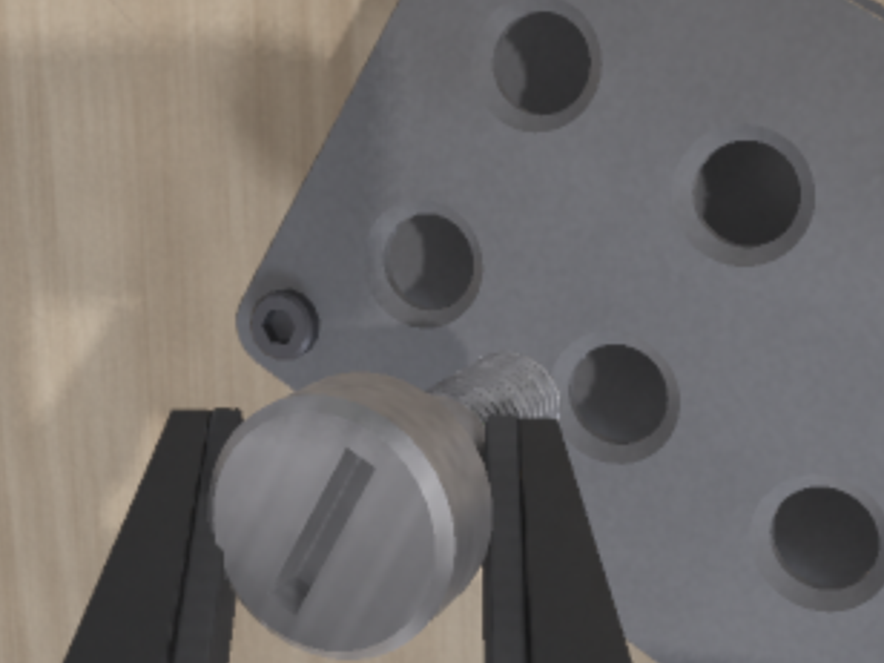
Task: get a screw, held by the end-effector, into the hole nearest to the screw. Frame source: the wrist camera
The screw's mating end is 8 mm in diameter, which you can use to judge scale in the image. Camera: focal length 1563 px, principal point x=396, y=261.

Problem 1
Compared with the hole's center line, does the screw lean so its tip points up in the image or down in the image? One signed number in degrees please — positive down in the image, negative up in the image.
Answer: -1
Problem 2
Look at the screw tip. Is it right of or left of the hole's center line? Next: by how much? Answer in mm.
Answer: left, 1.5 mm
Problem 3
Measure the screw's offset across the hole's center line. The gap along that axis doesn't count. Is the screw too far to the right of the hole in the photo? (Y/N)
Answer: N
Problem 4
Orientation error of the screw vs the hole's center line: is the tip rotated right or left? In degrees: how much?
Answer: left, 1°
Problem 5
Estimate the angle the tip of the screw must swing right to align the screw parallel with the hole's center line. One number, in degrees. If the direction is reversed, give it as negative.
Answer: +1
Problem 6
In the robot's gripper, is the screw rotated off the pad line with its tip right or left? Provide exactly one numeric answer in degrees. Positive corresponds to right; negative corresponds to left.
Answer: +23
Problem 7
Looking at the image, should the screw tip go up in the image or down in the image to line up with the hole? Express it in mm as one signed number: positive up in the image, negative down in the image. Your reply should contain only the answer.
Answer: -4.1
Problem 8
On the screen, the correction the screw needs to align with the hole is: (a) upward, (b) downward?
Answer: (b) downward
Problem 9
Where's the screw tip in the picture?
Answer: x=511, y=402
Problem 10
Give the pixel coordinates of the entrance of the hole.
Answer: x=613, y=397
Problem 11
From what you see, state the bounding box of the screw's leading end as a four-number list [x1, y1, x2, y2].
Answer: [463, 350, 561, 452]
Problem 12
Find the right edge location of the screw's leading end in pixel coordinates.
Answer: x=561, y=407
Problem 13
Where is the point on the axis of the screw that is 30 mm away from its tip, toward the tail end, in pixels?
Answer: x=333, y=524
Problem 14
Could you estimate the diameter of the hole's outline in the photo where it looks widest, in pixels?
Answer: 105 px
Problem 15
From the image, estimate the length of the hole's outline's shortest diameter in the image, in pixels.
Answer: 96 px
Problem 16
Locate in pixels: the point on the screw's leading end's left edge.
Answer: x=462, y=397
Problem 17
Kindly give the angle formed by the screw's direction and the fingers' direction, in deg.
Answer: 38°
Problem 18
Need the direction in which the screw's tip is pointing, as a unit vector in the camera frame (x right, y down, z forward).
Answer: [0.40, -0.15, 0.91]
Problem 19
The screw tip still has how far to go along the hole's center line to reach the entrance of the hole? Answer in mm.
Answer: 21.0 mm
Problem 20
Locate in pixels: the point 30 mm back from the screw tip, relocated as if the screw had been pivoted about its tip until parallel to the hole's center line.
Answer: x=326, y=518
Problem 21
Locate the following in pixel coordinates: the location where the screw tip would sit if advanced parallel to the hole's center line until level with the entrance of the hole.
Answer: x=596, y=348
